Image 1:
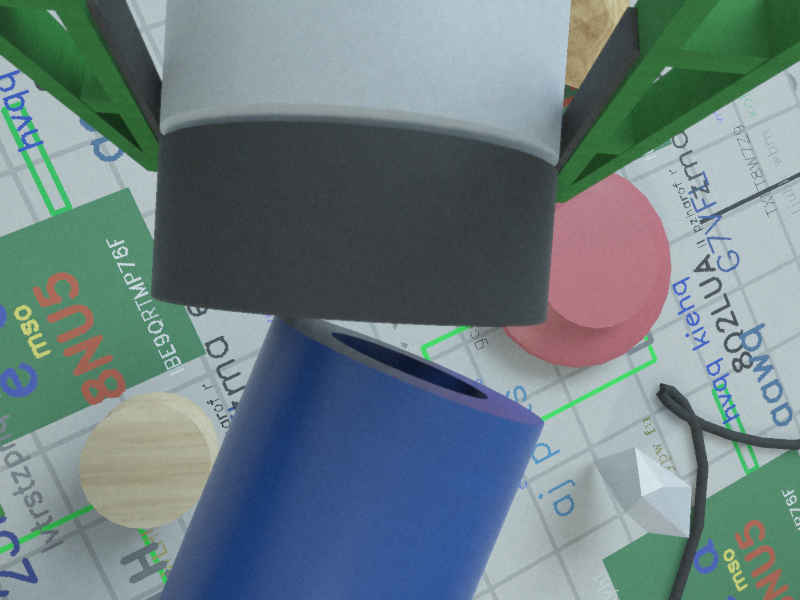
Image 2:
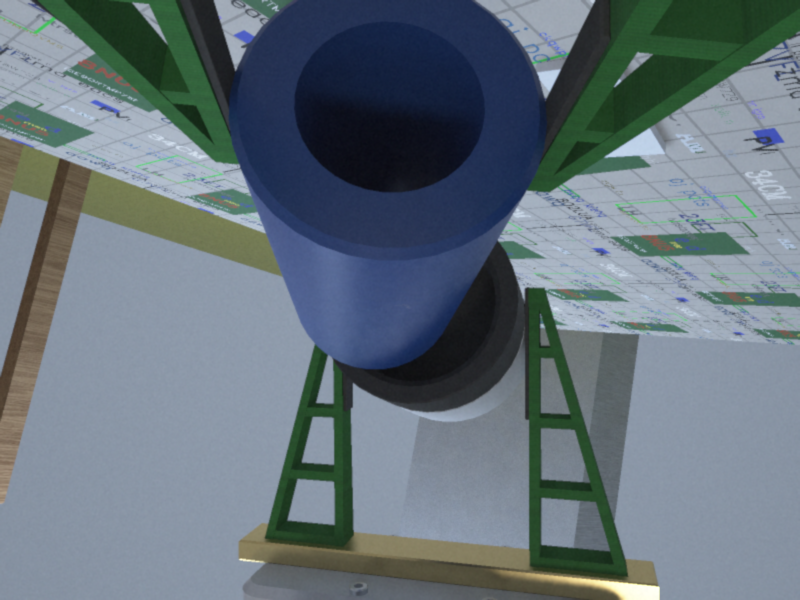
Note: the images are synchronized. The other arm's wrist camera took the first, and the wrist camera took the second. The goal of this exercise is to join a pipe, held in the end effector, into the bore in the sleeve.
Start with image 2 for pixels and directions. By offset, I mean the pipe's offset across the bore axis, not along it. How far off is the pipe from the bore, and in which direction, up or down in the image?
1 mm up
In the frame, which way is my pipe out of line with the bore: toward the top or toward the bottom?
top
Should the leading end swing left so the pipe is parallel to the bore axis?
No
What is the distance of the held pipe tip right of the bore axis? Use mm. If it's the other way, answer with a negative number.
-8
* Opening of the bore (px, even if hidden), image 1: (352, 307)
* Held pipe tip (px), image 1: (409, 364)
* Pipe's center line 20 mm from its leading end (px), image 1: (352, 504)
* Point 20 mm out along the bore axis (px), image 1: (342, 460)
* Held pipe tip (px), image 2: (374, 289)
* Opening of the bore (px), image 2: (414, 300)
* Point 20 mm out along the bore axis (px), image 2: (392, 276)
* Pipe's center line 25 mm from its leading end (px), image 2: (377, 256)
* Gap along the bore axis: 7 mm
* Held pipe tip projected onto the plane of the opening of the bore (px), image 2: (383, 297)
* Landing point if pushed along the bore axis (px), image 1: (413, 311)
